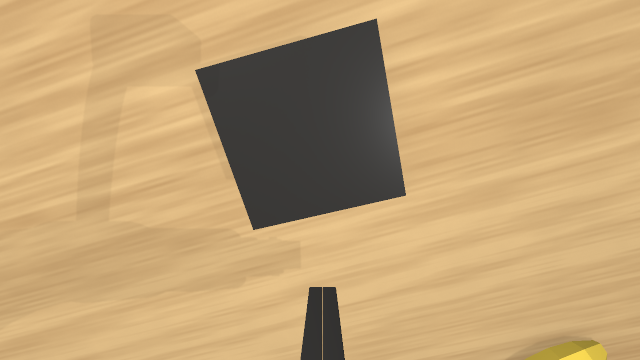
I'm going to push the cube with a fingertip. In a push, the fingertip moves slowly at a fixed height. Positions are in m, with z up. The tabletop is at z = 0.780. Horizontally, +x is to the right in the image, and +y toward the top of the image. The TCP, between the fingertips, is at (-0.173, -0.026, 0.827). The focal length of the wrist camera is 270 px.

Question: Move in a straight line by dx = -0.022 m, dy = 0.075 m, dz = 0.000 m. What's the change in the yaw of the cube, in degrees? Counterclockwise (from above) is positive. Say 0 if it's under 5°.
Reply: -27

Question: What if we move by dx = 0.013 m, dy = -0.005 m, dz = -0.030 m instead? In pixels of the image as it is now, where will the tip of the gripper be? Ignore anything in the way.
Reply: (343, 274)

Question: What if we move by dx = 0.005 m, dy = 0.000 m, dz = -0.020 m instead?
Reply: (331, 279)
